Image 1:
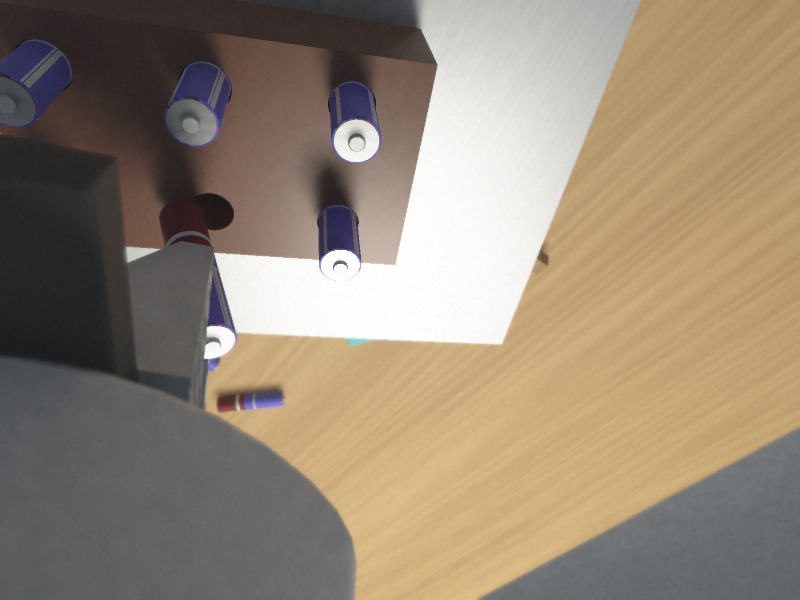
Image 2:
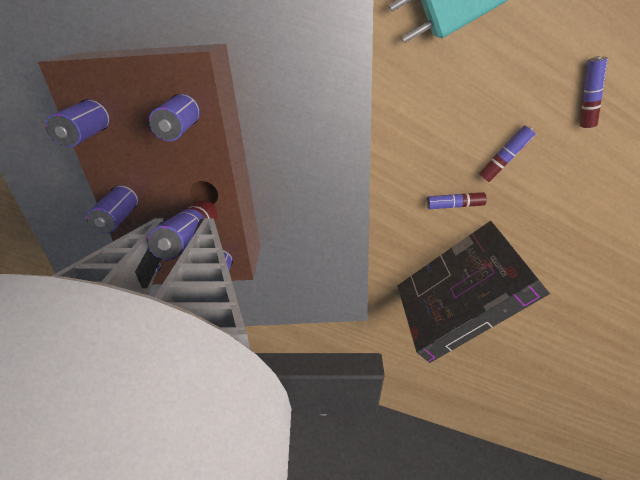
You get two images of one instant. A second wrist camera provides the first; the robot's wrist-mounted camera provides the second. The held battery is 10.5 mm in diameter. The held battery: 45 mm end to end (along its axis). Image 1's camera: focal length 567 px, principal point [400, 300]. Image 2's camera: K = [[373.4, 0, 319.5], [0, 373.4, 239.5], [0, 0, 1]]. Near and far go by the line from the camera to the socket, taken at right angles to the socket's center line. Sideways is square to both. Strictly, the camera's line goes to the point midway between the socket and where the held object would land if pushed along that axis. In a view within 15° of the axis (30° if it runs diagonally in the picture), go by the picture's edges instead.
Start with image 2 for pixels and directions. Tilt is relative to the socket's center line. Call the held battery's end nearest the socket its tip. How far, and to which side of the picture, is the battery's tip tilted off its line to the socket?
8.0° to the right

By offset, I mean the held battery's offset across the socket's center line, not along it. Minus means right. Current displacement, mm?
-3.8 mm

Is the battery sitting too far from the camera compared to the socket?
Yes

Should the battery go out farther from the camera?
No

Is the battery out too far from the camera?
Yes

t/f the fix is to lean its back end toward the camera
false

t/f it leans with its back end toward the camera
true
